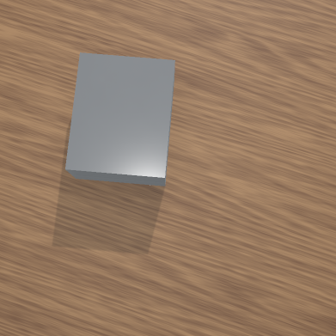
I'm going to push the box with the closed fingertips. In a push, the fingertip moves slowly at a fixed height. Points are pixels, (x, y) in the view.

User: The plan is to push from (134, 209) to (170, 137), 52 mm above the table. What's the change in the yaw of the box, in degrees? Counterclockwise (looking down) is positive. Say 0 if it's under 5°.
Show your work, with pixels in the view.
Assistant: In the view, it goes mostly up.
The center of mass is at (123, 121). Projected to the push's height, it's at (122, 116).
The push's line passes right of the center of mass.
Pushing up, right of the center of mass, turns it counterclockwise.
Answer: 32
